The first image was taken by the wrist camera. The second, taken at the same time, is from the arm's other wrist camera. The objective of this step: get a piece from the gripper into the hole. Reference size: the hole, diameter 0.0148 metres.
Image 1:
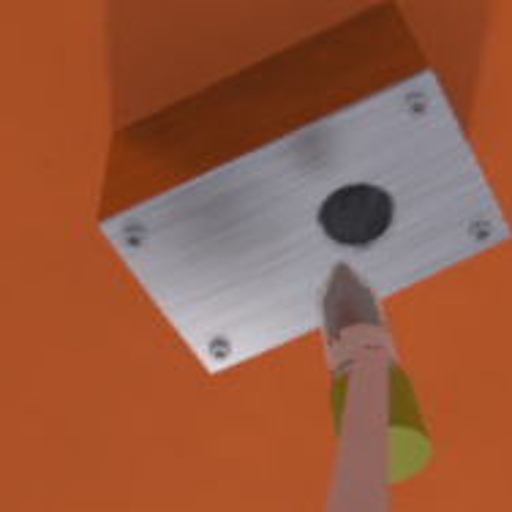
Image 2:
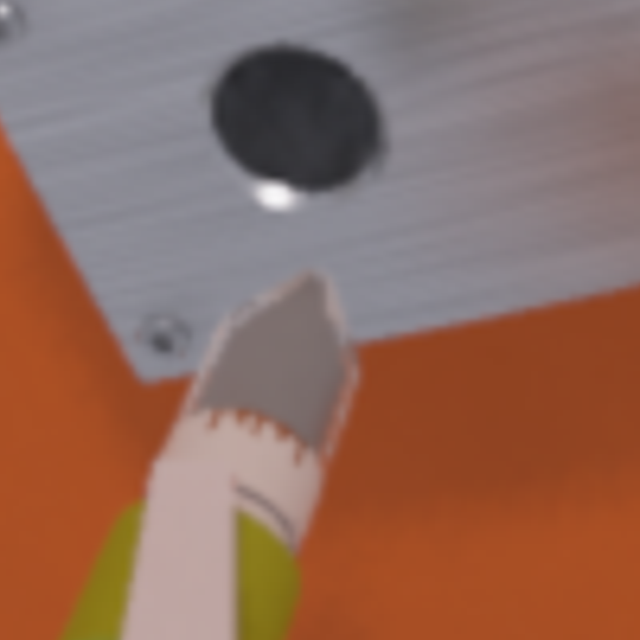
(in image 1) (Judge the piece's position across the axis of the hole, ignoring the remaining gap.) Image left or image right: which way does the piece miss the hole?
Image left
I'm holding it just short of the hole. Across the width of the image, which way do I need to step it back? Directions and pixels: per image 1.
To the right.
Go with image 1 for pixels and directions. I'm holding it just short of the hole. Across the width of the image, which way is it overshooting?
To the left.
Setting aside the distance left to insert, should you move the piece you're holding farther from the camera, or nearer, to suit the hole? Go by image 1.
Farther
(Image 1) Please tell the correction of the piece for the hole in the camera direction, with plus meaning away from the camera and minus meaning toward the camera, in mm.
+3.0 mm
